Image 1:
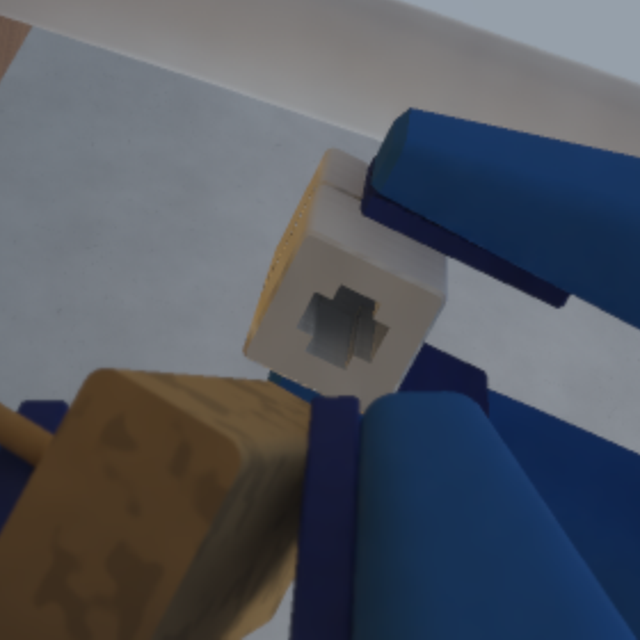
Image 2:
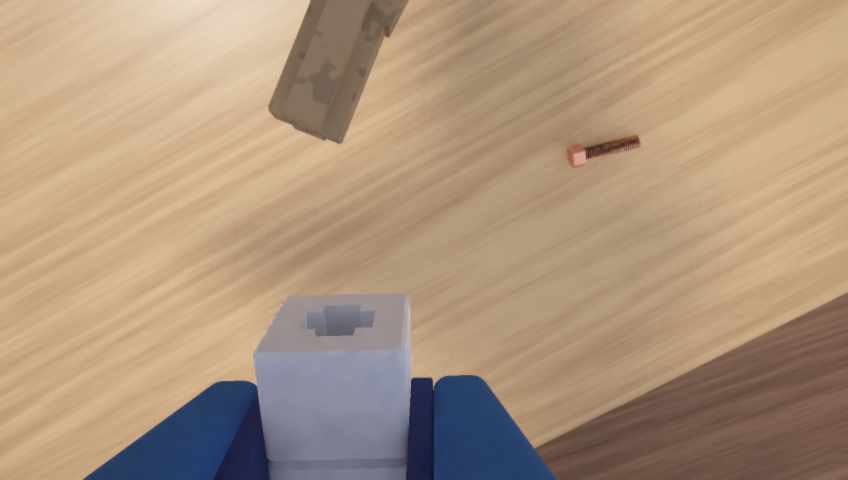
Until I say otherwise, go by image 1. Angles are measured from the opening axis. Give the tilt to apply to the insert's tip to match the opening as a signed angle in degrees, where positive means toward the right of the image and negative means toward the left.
-10.9°
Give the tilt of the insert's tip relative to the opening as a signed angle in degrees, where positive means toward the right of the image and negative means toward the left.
+10.9°
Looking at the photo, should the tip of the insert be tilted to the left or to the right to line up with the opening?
To the left.
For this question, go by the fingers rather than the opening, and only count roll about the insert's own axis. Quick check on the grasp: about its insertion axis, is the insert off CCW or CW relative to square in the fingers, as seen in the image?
CW
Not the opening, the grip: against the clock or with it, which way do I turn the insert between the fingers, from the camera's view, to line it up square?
against
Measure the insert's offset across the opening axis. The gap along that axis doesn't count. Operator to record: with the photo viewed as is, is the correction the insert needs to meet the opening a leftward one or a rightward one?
Leftward
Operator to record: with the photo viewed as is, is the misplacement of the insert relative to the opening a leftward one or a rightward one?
Rightward
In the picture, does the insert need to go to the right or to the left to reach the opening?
It needs to go to the left.
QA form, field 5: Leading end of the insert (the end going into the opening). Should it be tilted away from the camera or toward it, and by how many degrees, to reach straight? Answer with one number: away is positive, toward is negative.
-28.3°
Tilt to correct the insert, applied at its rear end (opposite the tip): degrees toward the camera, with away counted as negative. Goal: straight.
-28.3°
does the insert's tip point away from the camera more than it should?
yes
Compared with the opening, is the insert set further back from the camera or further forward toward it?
Further back
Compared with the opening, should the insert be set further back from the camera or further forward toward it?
Further forward
